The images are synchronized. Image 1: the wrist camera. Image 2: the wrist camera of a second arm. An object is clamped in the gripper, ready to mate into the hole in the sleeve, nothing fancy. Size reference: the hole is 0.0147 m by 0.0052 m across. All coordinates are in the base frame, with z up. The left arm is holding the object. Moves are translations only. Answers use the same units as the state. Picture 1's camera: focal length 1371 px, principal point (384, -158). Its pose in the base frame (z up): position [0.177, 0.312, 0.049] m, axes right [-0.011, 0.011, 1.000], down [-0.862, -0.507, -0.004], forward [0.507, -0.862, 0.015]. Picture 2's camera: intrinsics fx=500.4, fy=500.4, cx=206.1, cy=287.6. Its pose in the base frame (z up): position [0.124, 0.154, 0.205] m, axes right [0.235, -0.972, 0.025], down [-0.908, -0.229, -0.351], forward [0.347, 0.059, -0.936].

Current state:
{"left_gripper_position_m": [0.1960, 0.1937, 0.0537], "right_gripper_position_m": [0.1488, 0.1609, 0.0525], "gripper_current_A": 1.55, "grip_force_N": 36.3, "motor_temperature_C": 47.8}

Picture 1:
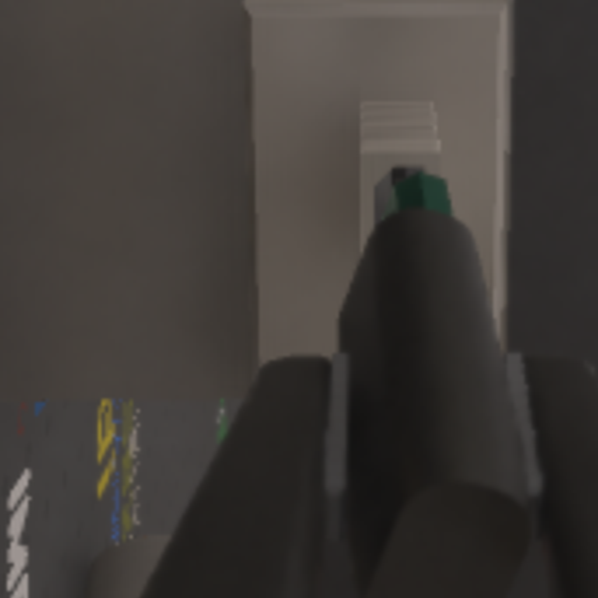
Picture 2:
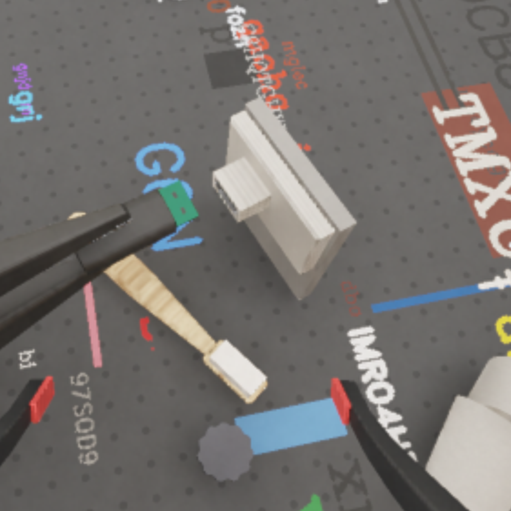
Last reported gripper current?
1.55 A

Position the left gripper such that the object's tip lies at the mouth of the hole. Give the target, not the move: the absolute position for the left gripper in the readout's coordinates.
[0.1997, 0.1811, 0.0540]
